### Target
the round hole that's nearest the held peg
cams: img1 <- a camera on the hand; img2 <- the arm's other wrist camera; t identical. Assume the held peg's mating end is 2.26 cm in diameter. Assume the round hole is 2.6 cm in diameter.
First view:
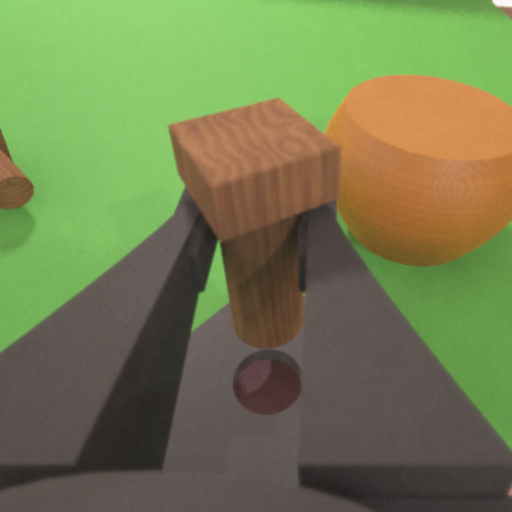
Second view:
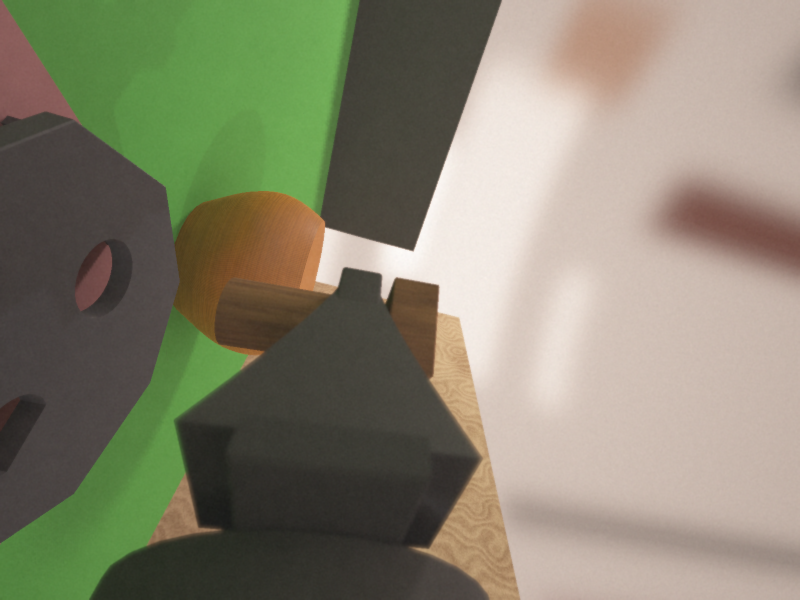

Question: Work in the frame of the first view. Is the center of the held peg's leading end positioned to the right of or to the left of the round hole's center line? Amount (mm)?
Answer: 0.3 mm left

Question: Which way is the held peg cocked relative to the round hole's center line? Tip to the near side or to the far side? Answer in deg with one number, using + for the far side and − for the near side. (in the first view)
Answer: -1.3

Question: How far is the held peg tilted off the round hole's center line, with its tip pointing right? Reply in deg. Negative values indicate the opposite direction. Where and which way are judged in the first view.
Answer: 4.5

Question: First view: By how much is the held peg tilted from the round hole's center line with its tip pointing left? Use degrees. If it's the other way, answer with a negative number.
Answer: -4.5

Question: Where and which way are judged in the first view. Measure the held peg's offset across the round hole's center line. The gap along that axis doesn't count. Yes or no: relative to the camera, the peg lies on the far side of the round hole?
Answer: No

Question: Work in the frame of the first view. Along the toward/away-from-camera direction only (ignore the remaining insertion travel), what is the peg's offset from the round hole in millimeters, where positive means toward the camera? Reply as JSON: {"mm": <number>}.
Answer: {"mm": 2.1}

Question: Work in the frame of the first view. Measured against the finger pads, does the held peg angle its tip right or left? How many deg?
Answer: 0.0°
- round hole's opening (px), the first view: [268, 380]
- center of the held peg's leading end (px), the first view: [268, 318]
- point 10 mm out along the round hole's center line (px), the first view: [268, 364]
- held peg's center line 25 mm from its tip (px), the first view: [263, 261]
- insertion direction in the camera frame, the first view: [-0.08, 0.81, 0.58]
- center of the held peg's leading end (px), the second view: [229, 311]
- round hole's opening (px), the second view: [106, 278]
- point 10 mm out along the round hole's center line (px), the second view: [139, 286]
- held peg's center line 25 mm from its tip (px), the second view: [305, 323]
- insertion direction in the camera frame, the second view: [-0.96, -0.24, -0.15]
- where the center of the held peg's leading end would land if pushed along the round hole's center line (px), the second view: [101, 281]
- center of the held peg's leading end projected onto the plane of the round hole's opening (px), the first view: [267, 385]

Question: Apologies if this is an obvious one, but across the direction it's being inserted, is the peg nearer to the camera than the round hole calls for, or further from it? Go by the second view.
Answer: nearer

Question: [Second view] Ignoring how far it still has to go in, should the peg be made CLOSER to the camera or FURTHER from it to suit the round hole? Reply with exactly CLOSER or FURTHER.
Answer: FURTHER
